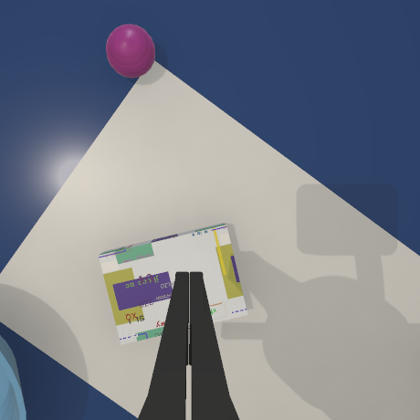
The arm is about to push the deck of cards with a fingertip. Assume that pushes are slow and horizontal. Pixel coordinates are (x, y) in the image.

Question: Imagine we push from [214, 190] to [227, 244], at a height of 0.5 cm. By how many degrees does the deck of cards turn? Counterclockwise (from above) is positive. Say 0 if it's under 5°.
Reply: -21

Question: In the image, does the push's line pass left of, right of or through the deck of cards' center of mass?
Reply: Right of it

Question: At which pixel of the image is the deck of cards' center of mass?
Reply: [173, 281]
